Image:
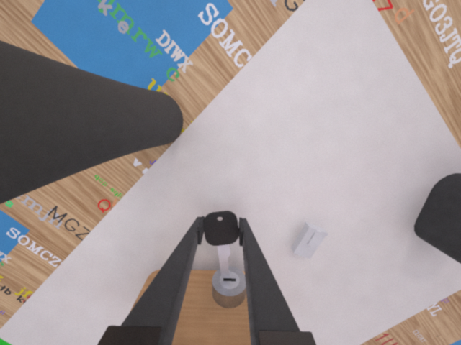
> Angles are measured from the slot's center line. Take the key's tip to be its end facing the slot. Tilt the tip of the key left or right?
Left

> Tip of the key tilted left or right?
Right

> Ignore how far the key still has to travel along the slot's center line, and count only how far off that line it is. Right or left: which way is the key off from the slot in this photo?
It's off to the left.

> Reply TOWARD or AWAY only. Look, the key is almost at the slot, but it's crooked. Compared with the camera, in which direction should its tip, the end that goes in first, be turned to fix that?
AWAY

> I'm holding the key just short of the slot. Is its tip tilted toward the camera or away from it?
Toward the camera.

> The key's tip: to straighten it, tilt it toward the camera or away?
Away, by 7.1°.
